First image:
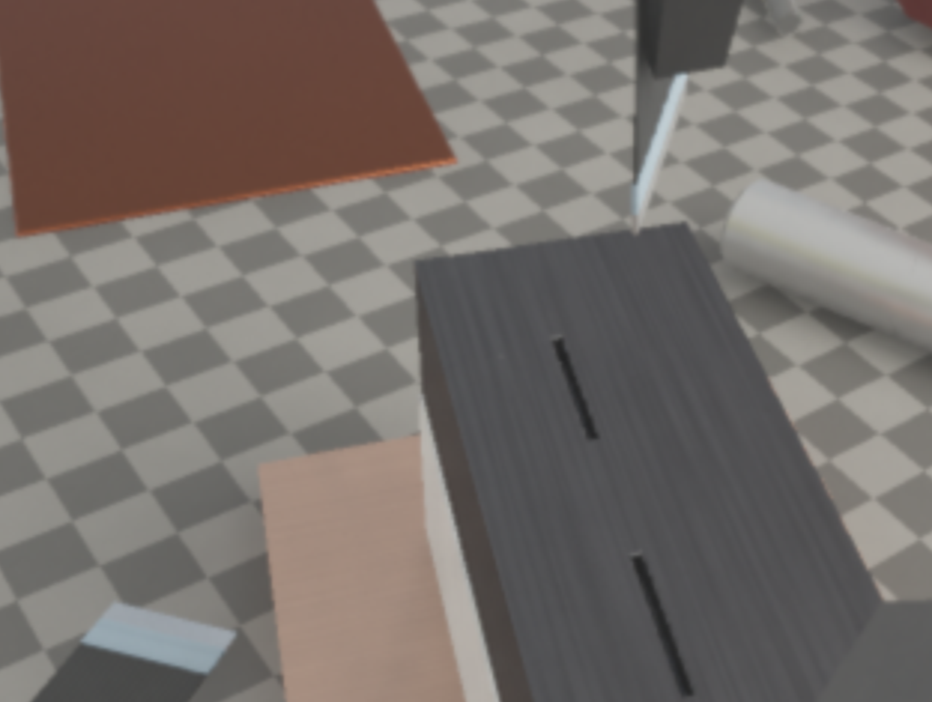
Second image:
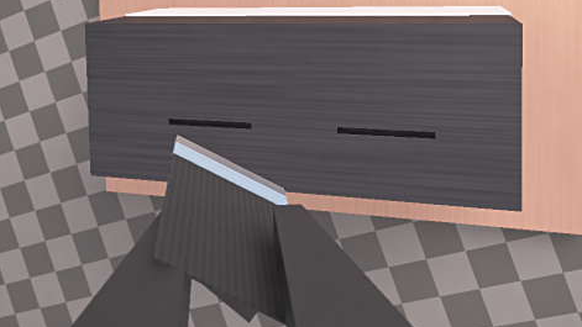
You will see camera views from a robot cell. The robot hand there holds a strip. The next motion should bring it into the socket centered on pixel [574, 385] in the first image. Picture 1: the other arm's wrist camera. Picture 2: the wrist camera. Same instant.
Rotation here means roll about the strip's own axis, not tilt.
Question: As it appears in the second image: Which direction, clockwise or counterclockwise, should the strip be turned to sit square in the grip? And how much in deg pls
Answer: 30 deg counterclockwise
